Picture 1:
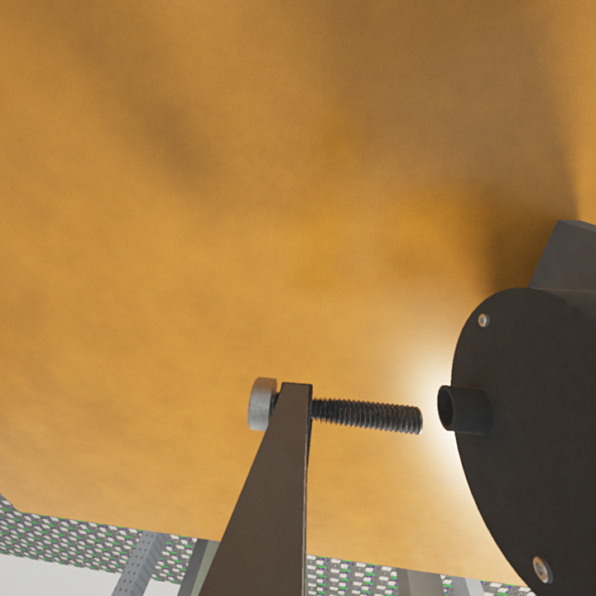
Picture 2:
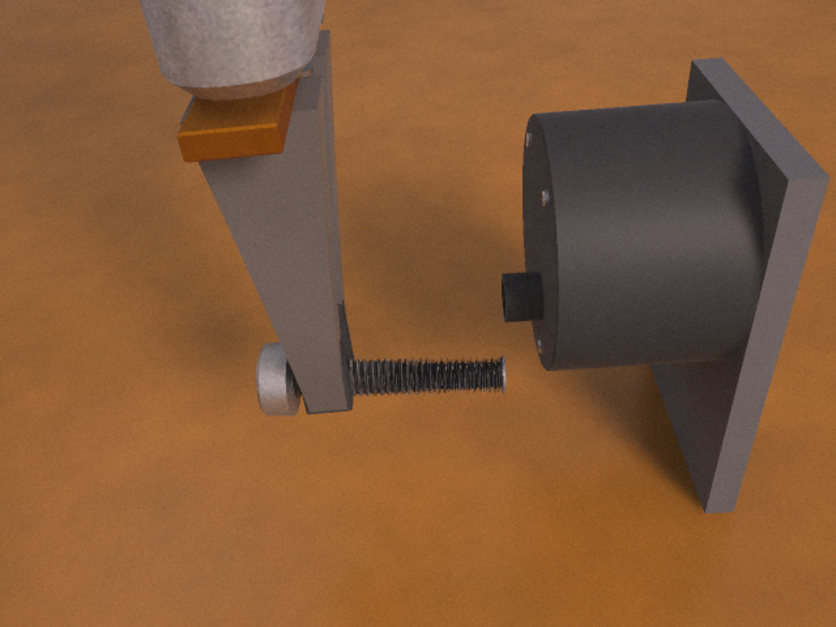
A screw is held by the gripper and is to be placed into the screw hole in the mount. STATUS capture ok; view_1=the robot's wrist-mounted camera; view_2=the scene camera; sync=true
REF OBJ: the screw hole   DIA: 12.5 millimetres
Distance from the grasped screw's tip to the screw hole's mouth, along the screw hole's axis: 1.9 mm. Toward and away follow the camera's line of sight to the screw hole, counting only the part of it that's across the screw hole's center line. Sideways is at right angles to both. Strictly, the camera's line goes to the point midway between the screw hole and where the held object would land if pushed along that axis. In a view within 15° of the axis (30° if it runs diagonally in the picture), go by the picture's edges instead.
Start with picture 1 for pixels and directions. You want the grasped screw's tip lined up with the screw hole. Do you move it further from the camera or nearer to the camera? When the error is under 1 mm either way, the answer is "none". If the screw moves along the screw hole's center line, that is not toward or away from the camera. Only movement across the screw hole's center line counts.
nearer
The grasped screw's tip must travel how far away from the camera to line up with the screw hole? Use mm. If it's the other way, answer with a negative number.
-25.3
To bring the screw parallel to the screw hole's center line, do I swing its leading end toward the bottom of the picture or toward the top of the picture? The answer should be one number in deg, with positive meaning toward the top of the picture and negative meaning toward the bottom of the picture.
+1
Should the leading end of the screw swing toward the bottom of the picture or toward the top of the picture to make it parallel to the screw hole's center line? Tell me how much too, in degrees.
1° up
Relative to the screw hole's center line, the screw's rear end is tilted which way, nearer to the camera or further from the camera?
nearer
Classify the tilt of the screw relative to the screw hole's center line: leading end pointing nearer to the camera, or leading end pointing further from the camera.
further
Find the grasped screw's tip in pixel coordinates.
(418, 420)
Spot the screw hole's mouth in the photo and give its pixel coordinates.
(445, 407)
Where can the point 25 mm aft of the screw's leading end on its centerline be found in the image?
(361, 414)
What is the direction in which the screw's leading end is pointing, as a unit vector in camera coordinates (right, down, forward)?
[0.99, 0.08, -0.07]
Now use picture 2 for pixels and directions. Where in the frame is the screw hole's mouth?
(503, 298)
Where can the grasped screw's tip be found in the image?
(505, 374)
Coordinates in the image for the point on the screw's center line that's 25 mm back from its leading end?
(423, 376)
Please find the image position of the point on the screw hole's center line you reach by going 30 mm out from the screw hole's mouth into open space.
(409, 304)
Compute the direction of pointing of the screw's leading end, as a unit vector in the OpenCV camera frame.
[1.00, -0.02, -0.06]
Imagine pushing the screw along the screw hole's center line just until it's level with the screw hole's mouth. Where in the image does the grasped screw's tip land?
(511, 374)
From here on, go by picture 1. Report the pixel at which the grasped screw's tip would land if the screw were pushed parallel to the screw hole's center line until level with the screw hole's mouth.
(422, 420)
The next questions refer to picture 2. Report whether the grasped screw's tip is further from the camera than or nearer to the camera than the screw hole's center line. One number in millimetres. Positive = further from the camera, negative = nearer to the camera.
-10.1
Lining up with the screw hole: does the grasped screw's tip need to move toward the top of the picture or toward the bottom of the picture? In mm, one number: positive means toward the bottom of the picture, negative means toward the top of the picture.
-23.9
